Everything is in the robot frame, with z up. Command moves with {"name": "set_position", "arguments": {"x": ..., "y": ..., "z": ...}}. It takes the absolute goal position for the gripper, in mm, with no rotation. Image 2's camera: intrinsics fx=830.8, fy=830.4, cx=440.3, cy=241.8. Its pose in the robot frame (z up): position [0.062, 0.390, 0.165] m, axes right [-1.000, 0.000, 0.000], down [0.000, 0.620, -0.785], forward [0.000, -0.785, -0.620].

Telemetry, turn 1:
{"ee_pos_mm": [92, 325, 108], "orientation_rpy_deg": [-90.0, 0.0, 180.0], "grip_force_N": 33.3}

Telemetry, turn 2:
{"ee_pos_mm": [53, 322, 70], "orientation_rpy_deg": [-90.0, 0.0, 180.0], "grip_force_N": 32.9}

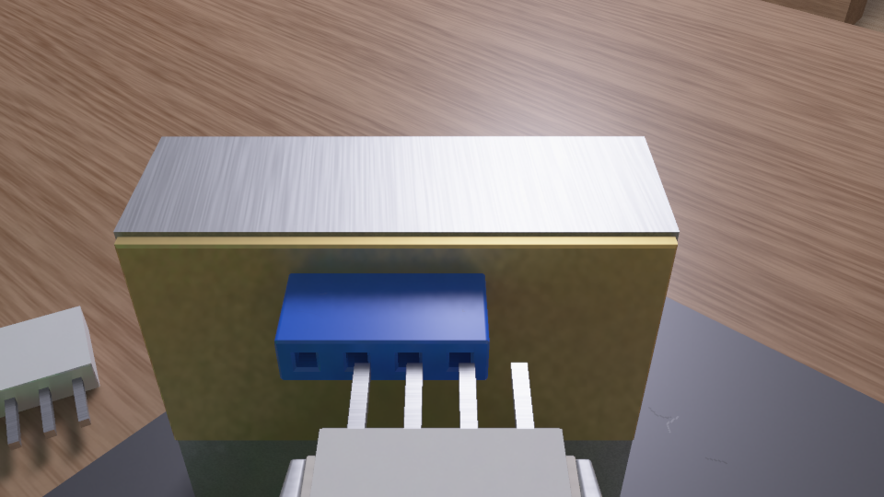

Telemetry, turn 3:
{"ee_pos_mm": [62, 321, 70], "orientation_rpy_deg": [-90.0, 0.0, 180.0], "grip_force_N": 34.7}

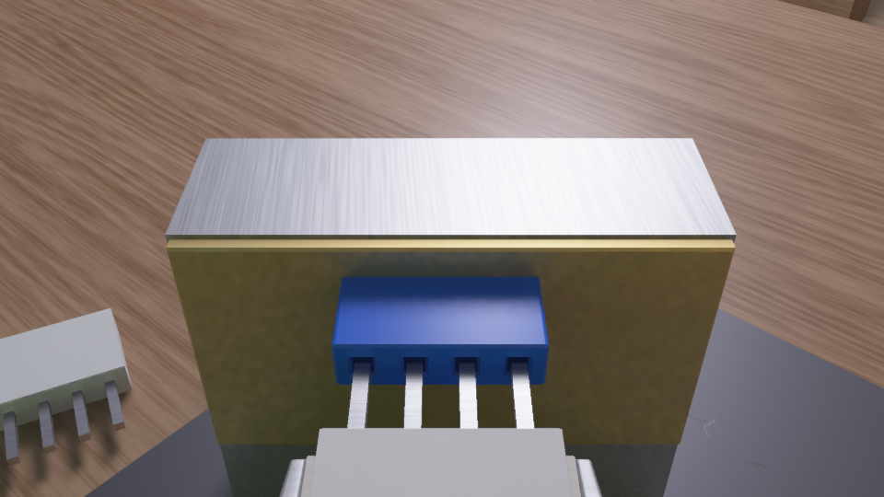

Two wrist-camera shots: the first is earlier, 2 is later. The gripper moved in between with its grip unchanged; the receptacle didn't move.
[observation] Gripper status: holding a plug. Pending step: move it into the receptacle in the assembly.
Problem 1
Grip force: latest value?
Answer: 34.7 N
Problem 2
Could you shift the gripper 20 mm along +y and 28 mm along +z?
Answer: {"name": "set_position", "arguments": {"x": 62, "y": 341, "z": 98}}
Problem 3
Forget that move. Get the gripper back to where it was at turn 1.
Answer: {"name": "set_position", "arguments": {"x": 92, "y": 325, "z": 108}}
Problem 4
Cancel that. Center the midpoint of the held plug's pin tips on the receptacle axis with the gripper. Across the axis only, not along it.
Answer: {"name": "set_position", "arguments": {"x": 62, "y": 321, "z": 70}}
